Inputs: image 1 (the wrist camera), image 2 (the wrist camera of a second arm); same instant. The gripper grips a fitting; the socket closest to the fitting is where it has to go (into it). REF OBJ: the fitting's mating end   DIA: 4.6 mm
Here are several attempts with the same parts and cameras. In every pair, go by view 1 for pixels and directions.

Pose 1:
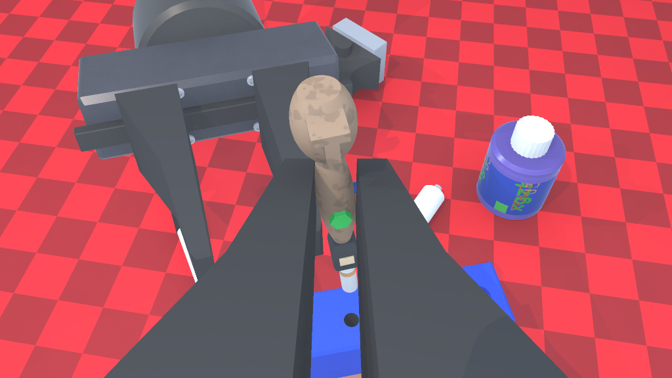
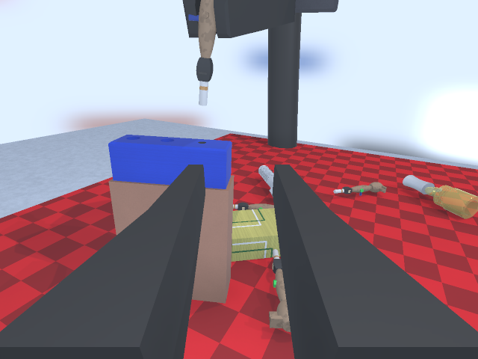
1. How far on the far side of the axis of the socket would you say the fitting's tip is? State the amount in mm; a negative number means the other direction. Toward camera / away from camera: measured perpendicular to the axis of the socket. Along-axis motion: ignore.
0
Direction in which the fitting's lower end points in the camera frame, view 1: [0.10, 0.65, 0.75]

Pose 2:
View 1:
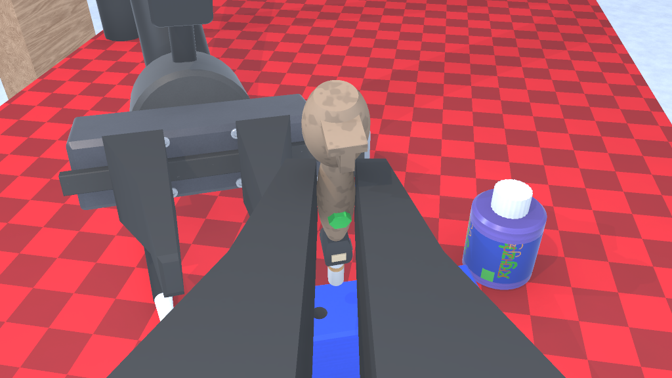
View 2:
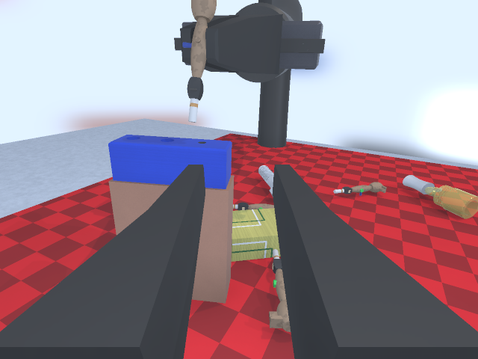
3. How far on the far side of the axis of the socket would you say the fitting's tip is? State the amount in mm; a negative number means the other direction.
+2
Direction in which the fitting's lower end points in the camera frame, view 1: [0.00, 0.61, 0.79]

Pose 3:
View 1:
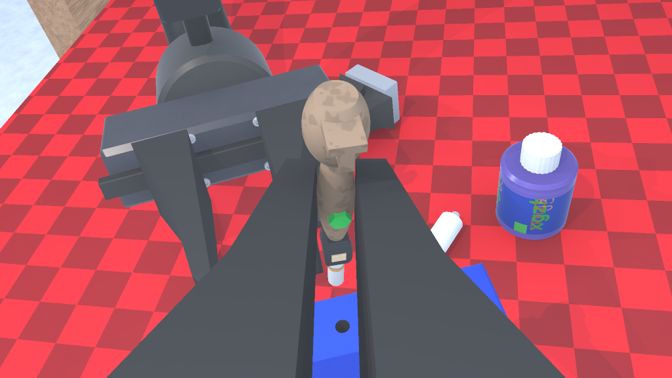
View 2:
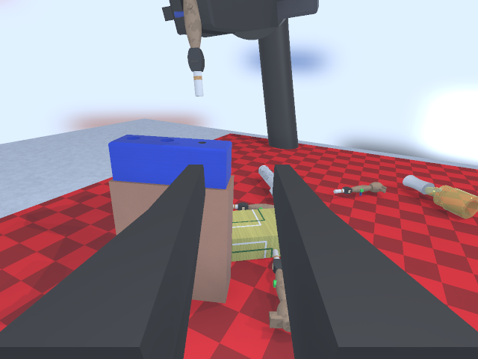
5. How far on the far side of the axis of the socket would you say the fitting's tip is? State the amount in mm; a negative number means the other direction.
0
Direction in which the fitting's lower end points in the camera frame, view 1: [0.00, 0.61, 0.79]
